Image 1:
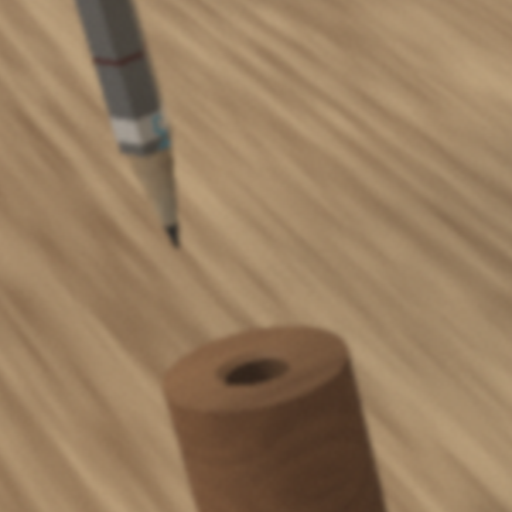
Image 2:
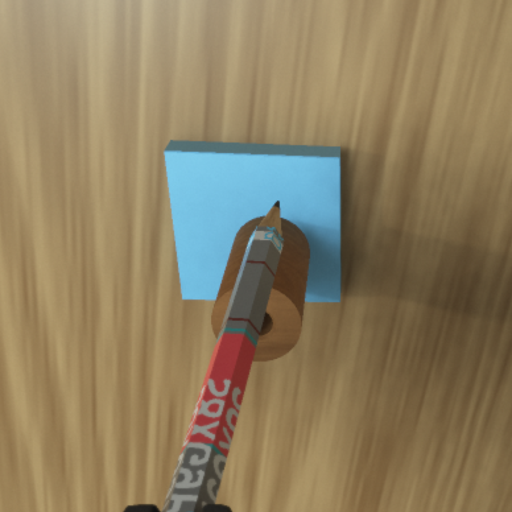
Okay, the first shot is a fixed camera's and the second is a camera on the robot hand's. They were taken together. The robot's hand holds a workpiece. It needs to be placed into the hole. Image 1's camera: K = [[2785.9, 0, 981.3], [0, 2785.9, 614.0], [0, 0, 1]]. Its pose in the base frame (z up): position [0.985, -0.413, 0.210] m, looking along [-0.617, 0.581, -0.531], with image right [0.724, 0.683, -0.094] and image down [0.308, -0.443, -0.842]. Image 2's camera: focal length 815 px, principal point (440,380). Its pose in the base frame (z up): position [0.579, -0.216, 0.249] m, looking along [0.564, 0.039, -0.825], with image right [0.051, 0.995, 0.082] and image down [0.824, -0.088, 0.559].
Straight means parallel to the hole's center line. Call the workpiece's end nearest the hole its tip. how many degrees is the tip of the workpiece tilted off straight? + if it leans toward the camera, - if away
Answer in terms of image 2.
+9°
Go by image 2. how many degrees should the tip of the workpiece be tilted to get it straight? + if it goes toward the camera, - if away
-9°
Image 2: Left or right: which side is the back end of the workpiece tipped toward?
Left
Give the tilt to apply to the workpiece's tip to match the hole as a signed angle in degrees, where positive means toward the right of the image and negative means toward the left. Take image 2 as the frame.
-2°
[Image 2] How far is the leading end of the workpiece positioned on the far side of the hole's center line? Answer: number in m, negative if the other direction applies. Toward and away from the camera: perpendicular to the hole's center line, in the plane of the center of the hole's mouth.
-0.0369
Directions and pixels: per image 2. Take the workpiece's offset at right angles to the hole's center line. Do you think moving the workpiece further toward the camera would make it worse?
Yes
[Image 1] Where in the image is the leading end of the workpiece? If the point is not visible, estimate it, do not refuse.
(177,247)
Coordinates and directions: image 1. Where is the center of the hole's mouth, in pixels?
(255,367)
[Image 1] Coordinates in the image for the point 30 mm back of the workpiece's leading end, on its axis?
(120,54)
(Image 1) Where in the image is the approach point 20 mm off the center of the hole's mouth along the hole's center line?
(218,224)
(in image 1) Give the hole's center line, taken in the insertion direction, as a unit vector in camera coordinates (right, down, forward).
[0.09, 0.84, 0.53]
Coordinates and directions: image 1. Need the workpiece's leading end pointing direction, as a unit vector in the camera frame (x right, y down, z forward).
[0.06, 0.75, 0.66]
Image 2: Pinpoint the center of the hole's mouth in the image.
(256,324)
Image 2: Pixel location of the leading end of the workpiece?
(278,201)
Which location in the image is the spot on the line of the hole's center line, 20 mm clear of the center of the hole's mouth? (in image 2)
(248,364)
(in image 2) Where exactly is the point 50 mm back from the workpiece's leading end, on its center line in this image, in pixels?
(240,331)
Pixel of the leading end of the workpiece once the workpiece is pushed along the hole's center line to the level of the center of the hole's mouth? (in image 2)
(279,196)
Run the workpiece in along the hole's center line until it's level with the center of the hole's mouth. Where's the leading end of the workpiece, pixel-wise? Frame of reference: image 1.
(183,270)
